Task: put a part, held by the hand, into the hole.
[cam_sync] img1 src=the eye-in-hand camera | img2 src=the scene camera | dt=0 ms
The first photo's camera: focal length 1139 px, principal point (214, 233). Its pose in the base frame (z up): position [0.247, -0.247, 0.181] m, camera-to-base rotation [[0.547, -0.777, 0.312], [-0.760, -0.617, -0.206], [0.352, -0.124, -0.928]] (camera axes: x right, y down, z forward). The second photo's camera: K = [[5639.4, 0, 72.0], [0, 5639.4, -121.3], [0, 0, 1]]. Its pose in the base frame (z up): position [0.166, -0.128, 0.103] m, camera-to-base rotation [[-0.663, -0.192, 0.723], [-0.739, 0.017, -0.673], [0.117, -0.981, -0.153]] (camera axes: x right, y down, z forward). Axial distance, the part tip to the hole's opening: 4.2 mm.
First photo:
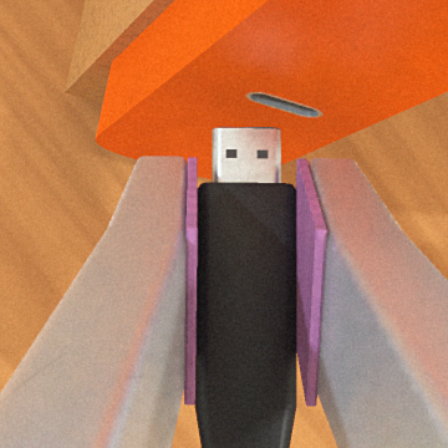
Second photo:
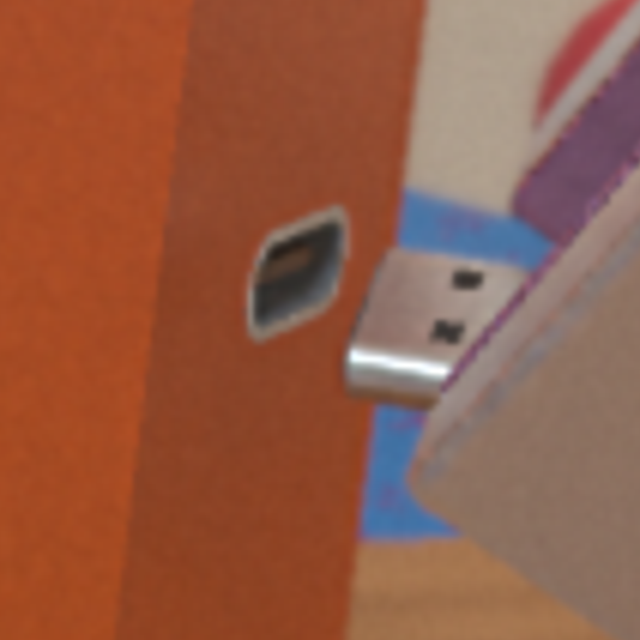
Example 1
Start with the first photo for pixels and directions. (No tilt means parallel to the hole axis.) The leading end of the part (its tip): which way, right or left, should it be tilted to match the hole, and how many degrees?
Right, 10°
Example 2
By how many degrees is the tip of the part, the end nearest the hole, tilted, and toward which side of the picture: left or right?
10° to the left
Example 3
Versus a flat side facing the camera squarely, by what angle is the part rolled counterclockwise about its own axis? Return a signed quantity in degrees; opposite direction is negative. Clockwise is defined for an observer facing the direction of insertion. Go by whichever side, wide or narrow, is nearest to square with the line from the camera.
-3
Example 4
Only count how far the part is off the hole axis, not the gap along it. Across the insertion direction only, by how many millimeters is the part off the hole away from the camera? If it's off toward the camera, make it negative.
-1.2 mm
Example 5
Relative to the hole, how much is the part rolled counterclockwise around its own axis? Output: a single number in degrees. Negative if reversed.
19
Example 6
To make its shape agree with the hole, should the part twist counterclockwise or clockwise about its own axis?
clockwise
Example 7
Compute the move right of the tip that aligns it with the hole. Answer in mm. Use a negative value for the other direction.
3.9
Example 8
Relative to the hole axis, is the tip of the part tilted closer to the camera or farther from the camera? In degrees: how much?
closer, 3 degrees
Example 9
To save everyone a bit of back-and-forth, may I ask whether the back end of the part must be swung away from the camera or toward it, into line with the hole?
Toward
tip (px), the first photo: (246, 128)
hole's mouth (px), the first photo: (284, 104)
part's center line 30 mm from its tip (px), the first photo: (245, 383)
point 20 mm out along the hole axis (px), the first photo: (255, 265)
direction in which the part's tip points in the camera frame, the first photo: [0.01, -0.99, 0.14]
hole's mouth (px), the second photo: (297, 272)
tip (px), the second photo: (363, 321)
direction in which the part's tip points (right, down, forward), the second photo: [-0.97, -0.14, 0.21]
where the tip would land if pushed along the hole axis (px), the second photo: (255, 298)
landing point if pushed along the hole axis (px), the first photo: (252, 95)
